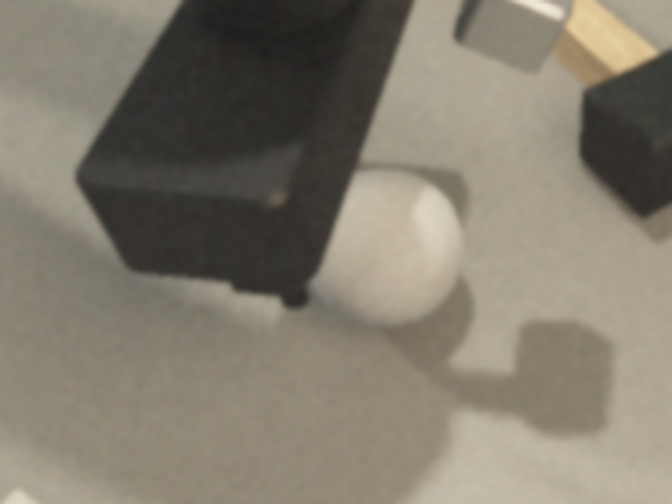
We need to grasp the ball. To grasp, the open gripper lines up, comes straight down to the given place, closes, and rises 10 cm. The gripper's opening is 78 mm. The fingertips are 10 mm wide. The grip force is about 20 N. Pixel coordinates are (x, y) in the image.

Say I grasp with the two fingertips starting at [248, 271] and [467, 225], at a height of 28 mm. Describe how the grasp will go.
It's held firmly, and lifts cleanly.
